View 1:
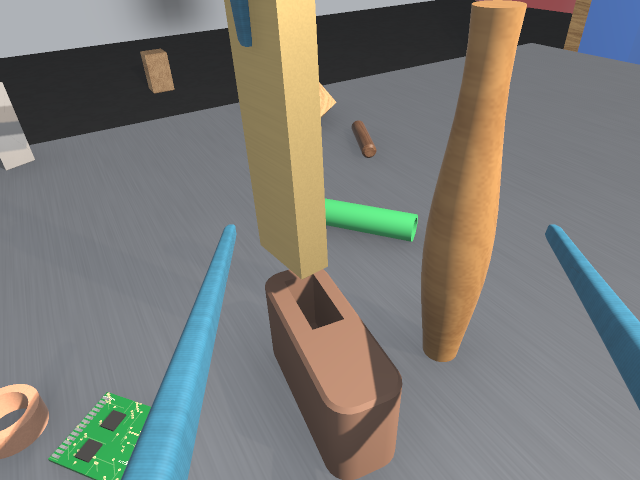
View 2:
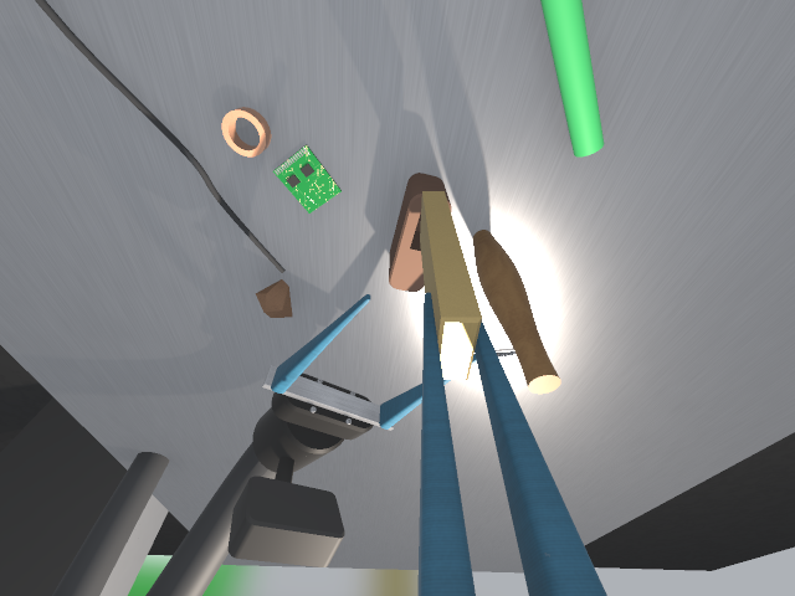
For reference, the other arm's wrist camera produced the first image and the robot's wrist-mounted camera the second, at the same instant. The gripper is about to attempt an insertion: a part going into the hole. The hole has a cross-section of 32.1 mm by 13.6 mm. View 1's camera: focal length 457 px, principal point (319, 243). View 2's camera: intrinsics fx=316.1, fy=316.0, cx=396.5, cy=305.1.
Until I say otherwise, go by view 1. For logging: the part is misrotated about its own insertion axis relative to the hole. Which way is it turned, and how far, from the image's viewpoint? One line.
counterclockwise 13 degrees
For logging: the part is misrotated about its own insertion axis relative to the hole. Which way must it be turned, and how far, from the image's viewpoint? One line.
clockwise 13 degrees
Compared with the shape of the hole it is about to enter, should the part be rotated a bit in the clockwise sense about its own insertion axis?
Yes
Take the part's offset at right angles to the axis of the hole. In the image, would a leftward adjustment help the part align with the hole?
No
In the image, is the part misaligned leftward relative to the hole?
Yes
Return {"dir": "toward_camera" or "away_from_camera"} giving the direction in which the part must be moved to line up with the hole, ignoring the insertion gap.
{"dir": "toward_camera"}
